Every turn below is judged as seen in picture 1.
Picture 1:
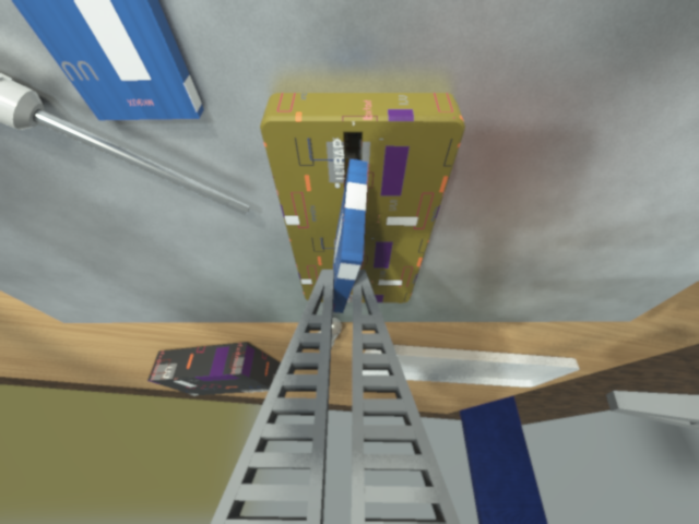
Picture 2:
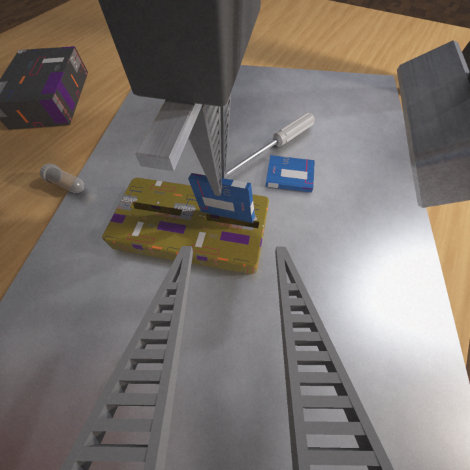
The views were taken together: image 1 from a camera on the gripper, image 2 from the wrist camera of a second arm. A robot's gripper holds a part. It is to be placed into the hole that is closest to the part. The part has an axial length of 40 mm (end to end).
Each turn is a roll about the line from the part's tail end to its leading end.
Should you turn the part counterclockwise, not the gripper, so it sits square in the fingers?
yes
